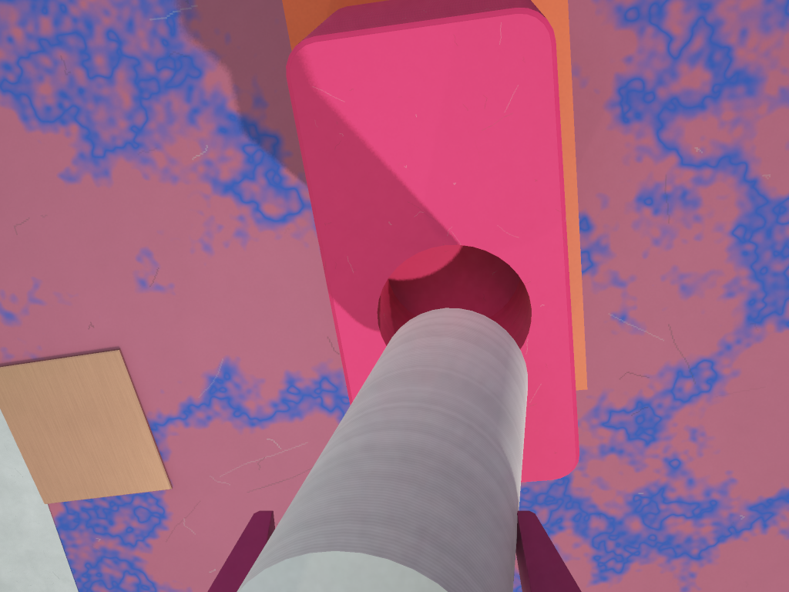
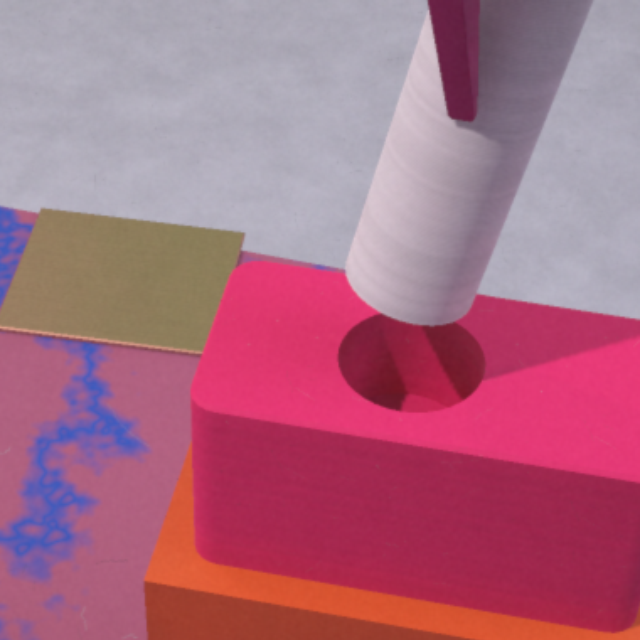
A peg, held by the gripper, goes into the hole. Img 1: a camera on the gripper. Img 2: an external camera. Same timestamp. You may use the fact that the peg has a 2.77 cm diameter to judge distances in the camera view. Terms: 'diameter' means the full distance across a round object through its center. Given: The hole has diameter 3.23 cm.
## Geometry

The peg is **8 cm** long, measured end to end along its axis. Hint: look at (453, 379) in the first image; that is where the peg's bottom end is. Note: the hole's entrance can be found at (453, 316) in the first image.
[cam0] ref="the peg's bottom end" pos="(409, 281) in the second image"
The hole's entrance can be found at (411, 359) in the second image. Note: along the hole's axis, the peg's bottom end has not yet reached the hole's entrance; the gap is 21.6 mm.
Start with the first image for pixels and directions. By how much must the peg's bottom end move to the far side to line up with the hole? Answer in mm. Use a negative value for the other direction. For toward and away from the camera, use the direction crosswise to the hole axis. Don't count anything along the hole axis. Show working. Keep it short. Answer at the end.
The first image: tip at (453, 379), hole at (453, 316)
The second image: tip at (409, 281), hole at (411, 359)
Let g be the gap along the axis, d the offset away from the first image's camera, and s the offset to the right in the first image
s ≈ -0.2 mm
In the first image it looks 11.7 mm out along the axis: 0.45 g + 0.89 d = 11.7
In the second image it looks 16.1 mm out along the axis: 0.73 g + 0.13 d - 0.67 s = 16.1
Solving: g = 21.5 mm, d = 2.3 mm
So: -2.3
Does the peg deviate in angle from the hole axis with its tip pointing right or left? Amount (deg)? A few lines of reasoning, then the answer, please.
Tip at (453, 379)
50 mm back along its center line: (408, 516)
If it were straight, that would be at (453, 577)
The difference has a component of 43.8 px left
At about 7.71 px/mm, that's 43.8 / 7.71 = 5.7 mm
Its tail end leans asin(5.7 / 50) = 7° that way, so its tip points right
So: right, 7°
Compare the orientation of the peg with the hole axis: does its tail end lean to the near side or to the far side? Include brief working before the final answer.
Tip at (453, 379)
50 mm back along its center line: (408, 516)
If it were straight, that would be at (453, 577)
The difference has a component of 54.1 px to the near side
At about 5.95 px/mm, that's 54.1 / 5.95 = 9.1 mm
Its tail end leans asin(9.1 / 50) = 10° that way, so its tip points to the far side
So: near side
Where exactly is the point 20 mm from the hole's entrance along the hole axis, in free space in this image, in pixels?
(454, 364)
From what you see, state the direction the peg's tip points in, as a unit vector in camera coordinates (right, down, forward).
[0.18, -0.25, 0.95]
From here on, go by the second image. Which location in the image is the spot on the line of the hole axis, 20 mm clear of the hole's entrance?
(419, 290)
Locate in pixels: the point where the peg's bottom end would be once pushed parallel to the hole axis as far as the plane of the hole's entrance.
(402, 356)
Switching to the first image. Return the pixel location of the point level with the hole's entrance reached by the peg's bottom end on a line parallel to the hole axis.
(452, 325)
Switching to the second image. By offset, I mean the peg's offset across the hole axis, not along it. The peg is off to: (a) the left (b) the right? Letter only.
a
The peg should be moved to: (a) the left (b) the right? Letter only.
b
